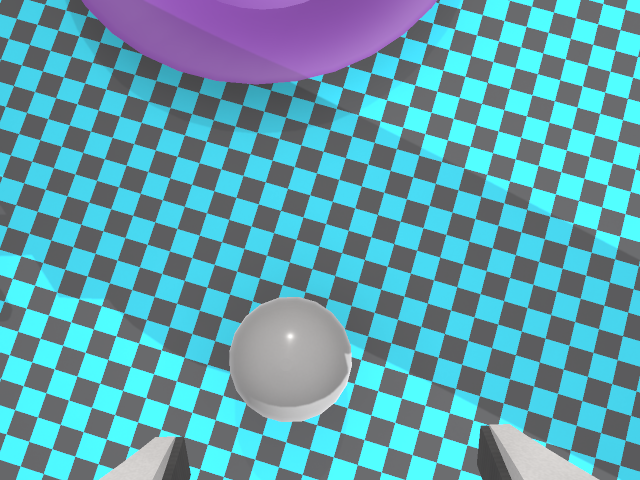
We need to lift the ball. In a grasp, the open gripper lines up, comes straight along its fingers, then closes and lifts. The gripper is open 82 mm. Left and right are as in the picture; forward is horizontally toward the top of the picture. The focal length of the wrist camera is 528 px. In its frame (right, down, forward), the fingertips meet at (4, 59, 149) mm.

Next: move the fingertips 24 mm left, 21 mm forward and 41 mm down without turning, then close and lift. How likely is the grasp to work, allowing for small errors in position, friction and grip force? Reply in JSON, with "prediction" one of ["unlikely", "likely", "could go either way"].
{"prediction": "likely"}
